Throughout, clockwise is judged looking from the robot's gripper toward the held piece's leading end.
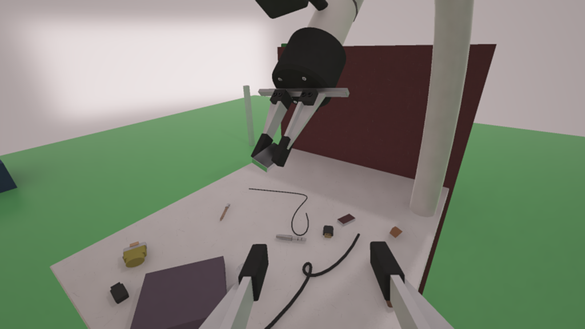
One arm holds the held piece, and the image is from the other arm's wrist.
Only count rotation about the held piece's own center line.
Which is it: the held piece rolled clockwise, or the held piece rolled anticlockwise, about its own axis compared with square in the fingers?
anticlockwise
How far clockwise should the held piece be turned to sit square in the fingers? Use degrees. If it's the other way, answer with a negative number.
26
